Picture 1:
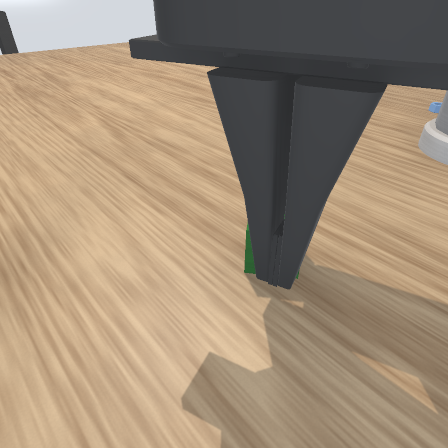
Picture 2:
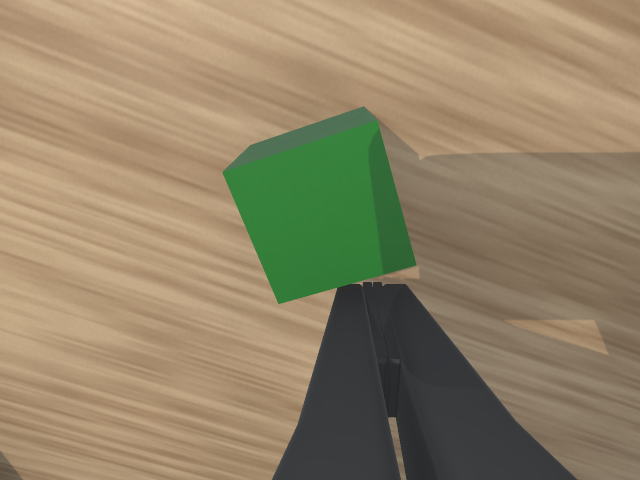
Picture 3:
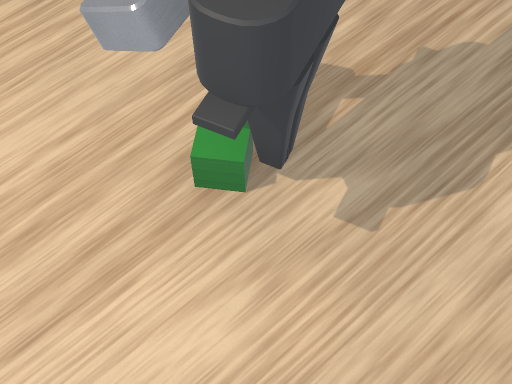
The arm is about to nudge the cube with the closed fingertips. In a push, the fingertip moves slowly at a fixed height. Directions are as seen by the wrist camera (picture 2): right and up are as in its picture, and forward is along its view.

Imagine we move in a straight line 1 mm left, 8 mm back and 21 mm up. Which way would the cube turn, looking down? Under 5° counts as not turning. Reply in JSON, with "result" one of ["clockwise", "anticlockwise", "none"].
{"result": "anticlockwise"}

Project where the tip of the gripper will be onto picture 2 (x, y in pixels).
(372, 216)

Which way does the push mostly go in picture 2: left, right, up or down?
up

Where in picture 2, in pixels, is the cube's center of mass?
(324, 198)

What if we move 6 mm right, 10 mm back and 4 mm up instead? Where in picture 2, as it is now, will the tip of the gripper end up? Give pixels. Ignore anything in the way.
(405, 295)

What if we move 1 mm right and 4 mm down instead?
(377, 321)
